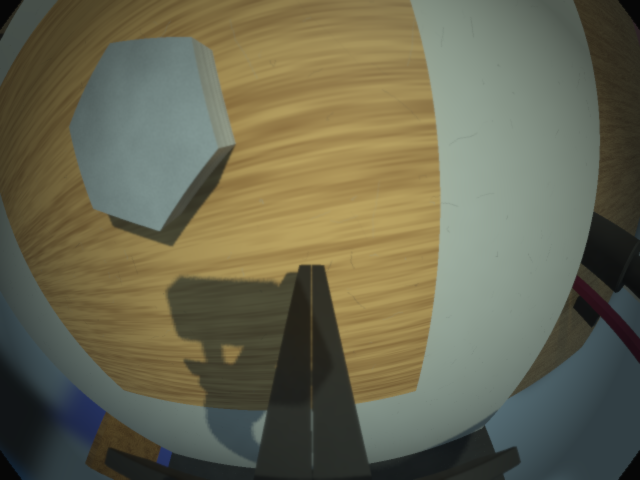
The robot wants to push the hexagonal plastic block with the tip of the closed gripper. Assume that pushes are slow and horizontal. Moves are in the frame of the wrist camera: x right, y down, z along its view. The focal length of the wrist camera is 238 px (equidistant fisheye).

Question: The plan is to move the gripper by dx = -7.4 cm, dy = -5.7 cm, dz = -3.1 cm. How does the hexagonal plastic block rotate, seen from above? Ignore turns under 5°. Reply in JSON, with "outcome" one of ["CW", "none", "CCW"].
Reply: {"outcome": "none"}
